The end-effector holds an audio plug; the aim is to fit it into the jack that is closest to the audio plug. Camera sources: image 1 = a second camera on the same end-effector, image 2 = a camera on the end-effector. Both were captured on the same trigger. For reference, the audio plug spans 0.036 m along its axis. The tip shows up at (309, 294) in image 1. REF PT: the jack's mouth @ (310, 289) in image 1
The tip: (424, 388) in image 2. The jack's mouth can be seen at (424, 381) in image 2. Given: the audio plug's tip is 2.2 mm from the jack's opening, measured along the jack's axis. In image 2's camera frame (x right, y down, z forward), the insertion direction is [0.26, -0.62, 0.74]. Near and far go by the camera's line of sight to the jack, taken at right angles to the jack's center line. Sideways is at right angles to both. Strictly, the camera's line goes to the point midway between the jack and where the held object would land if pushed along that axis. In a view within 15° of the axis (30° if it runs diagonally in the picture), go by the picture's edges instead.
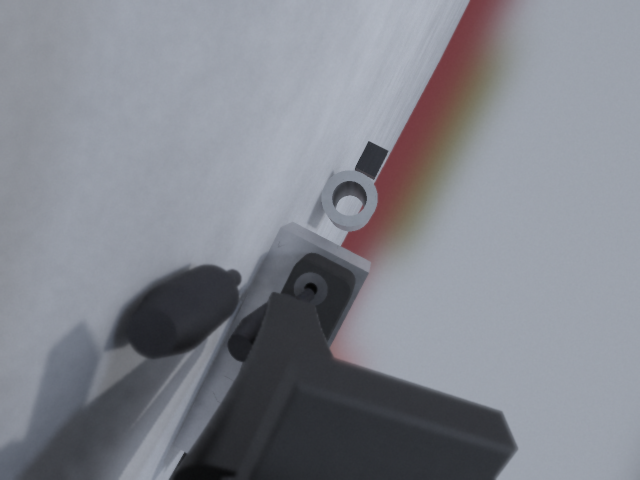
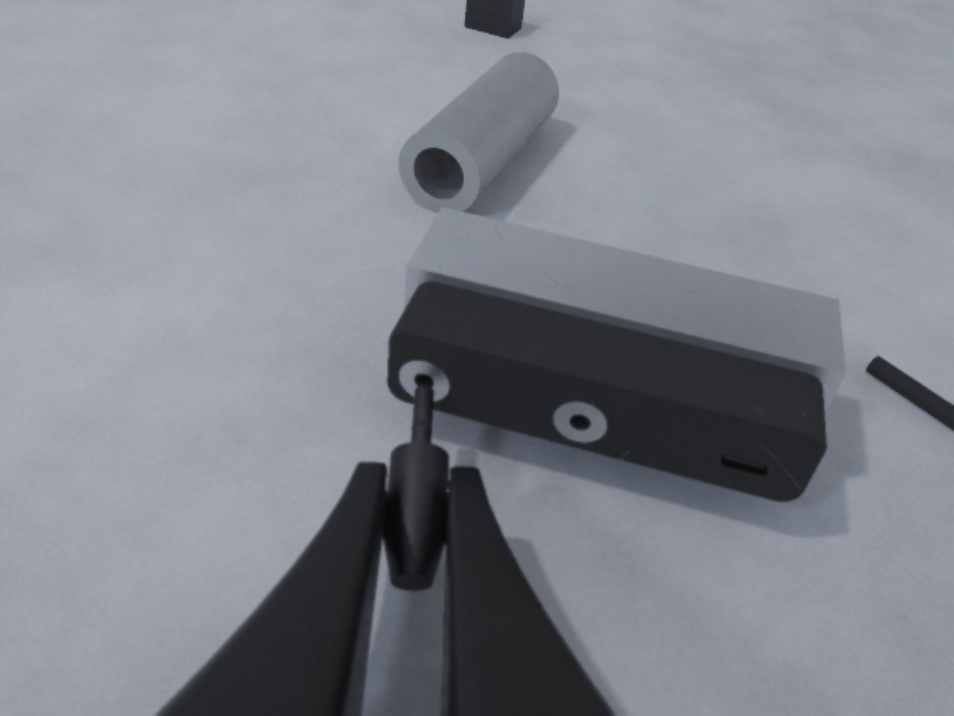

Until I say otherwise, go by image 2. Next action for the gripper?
Tilt the audio plug's rear end 18° left and 7° toward the camera, pivoting on its tip. Move the audio plug 0.7 mm left and 0.6 mm away from the camera. Then slide it straight in.
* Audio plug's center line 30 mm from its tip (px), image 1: (254, 337)
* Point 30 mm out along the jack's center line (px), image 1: (292, 315)
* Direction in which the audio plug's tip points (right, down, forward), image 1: [0.40, -0.24, 0.88]
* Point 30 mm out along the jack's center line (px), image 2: (363, 506)
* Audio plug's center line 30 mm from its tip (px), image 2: (414, 546)
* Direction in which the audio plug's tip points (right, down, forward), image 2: [0.02, -0.79, 0.61]
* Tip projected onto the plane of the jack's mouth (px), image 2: (428, 380)
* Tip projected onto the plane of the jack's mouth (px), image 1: (310, 292)
